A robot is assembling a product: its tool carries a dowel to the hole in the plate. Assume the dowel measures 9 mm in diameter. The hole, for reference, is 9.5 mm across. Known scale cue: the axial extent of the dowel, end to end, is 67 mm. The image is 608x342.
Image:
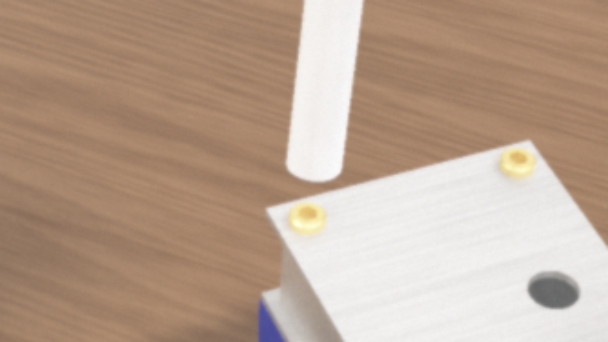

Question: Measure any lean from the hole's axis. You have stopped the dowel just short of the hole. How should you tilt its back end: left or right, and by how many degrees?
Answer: Left, 1.6°

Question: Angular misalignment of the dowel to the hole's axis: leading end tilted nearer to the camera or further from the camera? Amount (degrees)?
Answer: nearer, 7.9 degrees

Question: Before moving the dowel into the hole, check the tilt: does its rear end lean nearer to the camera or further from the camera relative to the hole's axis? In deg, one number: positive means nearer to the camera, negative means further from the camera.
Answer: -7.9

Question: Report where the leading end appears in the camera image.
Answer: (313, 165)

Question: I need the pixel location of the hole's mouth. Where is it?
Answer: (553, 289)

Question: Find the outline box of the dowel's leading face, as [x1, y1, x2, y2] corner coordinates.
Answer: [286, 149, 340, 181]

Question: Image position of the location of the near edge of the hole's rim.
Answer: (552, 309)

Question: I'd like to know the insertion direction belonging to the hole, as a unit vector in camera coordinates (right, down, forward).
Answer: [-0.13, 0.72, 0.68]

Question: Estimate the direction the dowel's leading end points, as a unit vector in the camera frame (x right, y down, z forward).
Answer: [-0.16, 0.81, 0.57]

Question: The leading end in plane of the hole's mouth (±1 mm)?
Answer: no

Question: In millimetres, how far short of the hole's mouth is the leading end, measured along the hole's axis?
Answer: 22.1 mm

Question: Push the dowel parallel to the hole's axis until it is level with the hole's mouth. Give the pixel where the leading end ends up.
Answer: (307, 258)
